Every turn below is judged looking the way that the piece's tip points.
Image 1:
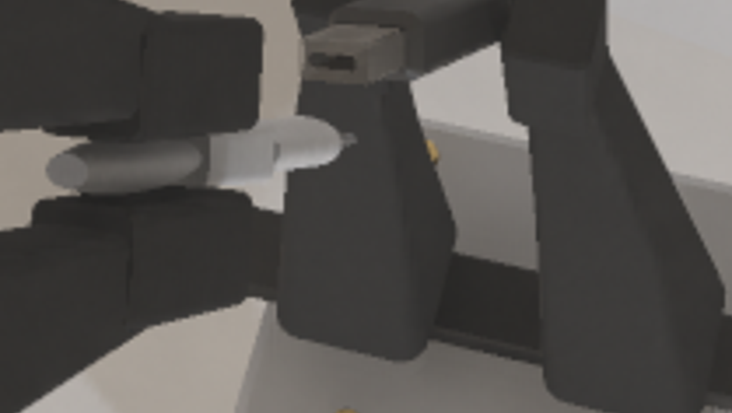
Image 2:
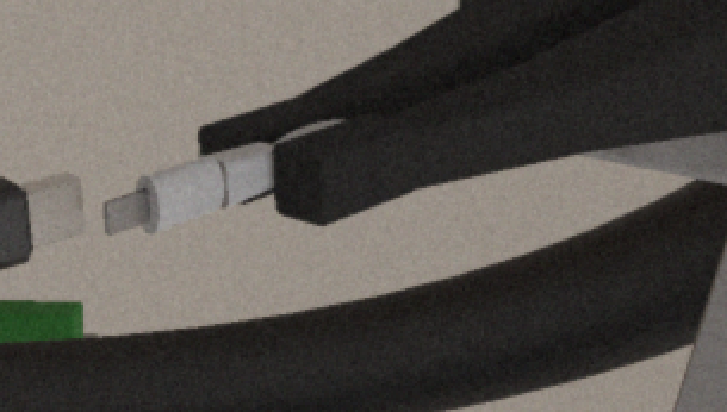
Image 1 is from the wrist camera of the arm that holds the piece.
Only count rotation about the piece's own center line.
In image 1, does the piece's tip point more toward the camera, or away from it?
Away
